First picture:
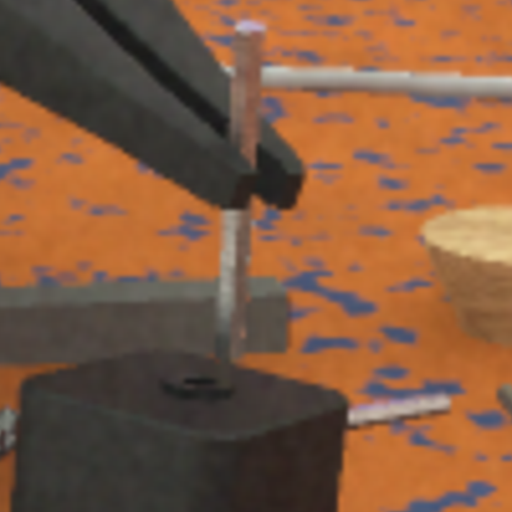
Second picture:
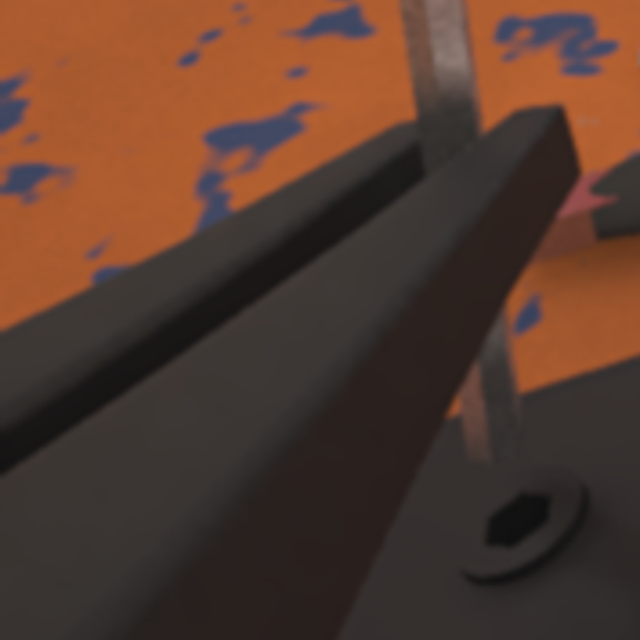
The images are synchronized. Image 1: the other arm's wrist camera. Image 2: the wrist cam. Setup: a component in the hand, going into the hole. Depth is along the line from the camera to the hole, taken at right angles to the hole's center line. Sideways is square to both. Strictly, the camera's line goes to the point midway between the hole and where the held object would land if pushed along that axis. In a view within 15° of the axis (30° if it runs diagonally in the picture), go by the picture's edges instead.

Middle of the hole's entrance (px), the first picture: (198, 380)
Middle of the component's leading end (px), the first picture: (229, 356)
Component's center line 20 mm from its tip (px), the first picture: (240, 184)
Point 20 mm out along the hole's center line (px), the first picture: (216, 196)
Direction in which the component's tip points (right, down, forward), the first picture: [-0.12, 0.84, 0.53]
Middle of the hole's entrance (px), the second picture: (516, 518)
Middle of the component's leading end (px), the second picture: (497, 447)
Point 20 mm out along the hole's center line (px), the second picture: (371, 324)
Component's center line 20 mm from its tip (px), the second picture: (461, 198)
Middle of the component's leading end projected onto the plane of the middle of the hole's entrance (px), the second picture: (518, 477)
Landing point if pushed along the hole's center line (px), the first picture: (226, 387)
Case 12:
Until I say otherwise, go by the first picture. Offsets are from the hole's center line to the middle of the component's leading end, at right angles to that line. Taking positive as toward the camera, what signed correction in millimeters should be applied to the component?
-1.6 mm
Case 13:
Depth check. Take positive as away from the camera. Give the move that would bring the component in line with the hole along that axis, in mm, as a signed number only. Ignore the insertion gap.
+1.6
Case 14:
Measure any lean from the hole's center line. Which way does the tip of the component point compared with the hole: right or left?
Right
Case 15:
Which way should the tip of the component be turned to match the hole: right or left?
Left
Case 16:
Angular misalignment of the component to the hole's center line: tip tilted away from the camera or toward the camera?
Away
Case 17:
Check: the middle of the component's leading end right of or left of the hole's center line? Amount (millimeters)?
Right, 3.0 mm
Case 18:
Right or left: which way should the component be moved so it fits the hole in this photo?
left
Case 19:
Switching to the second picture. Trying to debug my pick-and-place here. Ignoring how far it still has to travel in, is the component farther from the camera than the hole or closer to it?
Farther
